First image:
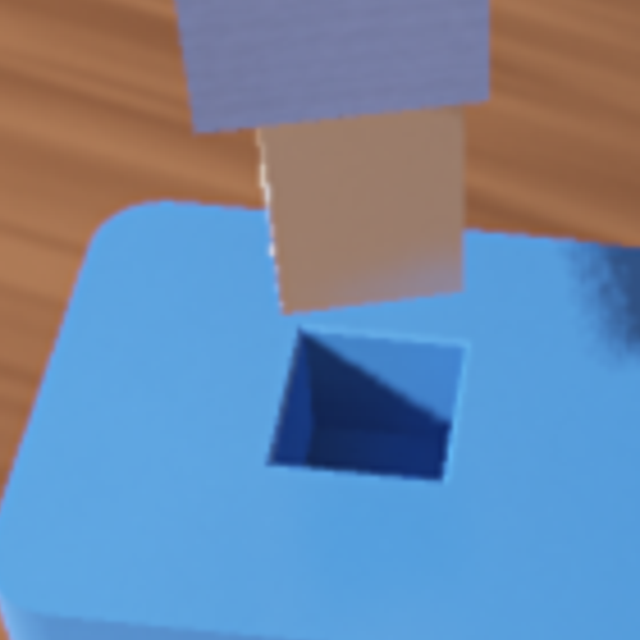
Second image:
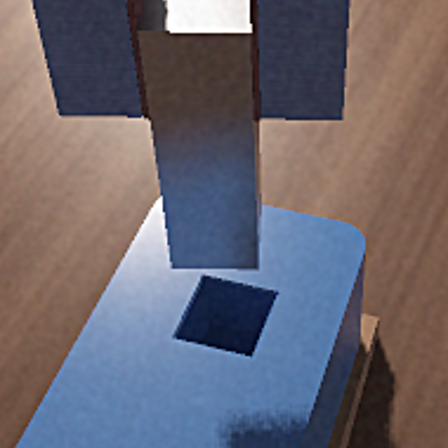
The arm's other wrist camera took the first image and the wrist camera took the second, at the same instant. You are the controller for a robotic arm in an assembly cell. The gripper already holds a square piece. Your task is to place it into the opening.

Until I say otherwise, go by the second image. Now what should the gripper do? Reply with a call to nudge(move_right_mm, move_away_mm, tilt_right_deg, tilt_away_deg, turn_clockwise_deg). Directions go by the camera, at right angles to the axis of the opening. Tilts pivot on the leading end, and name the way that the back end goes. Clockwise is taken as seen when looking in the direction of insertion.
nudge(0.0, 0.0, -1, 0, 17)
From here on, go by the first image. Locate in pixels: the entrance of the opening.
[371, 400]
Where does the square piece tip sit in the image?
[361, 237]
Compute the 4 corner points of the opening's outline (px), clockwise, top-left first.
[303, 327], [465, 343], [443, 478], [272, 461]
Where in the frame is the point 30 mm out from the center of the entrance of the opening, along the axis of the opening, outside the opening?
[353, 100]
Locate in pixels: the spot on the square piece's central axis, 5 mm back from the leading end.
[358, 183]
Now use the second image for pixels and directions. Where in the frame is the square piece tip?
[217, 236]
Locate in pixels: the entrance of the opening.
[226, 314]
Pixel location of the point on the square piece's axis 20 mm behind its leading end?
[208, 126]
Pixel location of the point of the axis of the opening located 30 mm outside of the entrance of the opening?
[210, 171]
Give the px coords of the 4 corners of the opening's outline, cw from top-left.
[203, 276], [276, 293], [251, 355], [174, 336]
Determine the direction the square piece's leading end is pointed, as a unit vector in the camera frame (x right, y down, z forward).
[-0.04, 0.68, 0.73]
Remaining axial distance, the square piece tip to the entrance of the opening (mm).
17.6 mm
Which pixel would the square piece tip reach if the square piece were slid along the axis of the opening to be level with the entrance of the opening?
[226, 314]
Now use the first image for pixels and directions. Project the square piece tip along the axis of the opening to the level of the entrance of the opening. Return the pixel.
[371, 400]
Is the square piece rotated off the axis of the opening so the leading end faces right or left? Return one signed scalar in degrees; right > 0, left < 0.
+0.2
